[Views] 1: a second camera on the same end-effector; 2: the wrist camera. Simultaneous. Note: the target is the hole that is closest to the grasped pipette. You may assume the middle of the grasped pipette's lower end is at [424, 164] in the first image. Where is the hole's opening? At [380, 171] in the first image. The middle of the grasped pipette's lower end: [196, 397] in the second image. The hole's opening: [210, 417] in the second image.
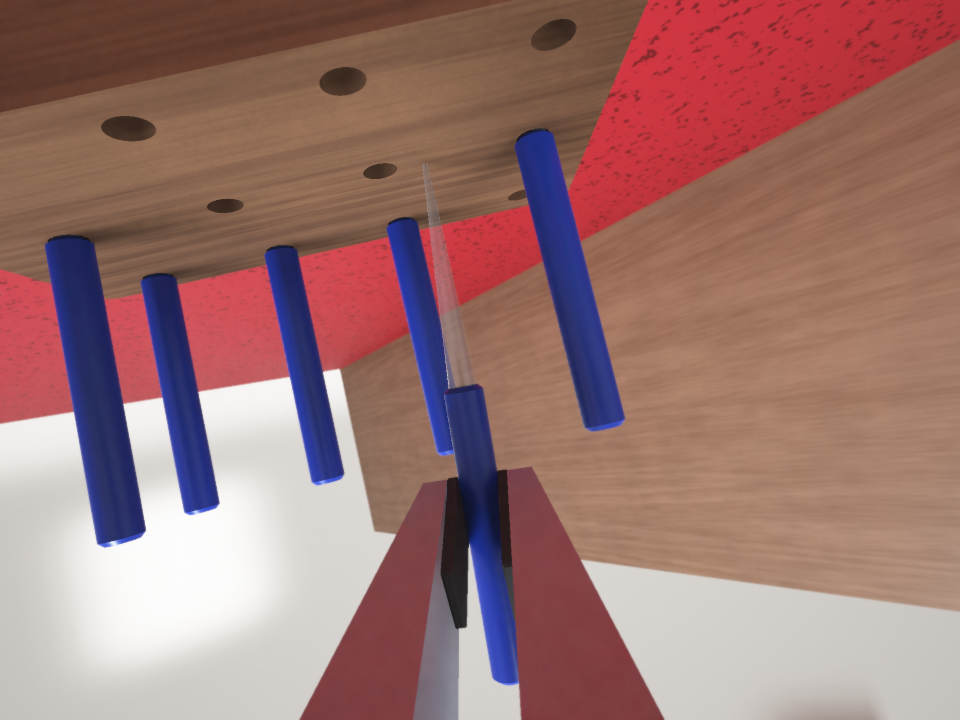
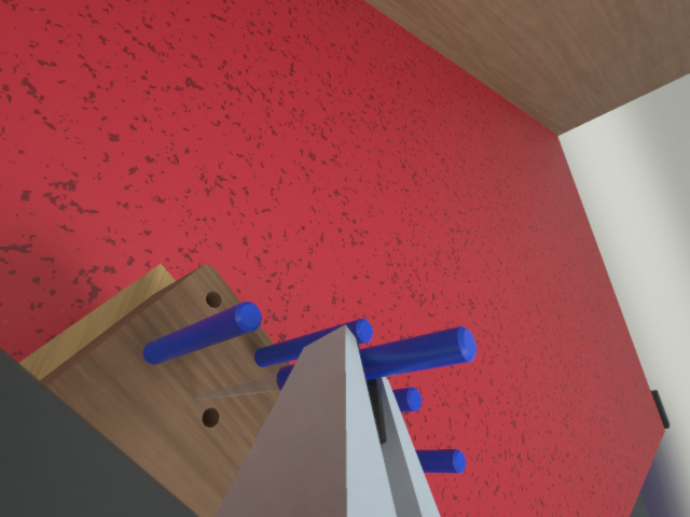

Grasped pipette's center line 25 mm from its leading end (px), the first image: [445, 282]
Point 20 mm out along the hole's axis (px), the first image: [401, 263]
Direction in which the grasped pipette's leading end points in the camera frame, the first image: [-0.17, -0.99, -0.01]
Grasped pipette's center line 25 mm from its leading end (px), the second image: [239, 389]
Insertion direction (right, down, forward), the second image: [-0.70, 0.30, 0.64]
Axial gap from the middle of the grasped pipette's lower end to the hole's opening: 0 mm
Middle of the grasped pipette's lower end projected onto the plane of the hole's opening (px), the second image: [196, 398]
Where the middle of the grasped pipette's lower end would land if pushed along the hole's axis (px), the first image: [424, 163]
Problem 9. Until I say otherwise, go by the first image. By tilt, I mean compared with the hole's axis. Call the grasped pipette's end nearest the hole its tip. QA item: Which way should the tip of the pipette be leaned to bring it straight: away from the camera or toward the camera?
The tip should be leaned 5° away from the camera.
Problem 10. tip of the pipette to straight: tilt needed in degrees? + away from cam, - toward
+5°
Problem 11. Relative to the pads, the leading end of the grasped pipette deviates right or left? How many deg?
0 deg
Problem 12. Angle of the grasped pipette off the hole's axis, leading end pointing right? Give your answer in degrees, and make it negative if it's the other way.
3
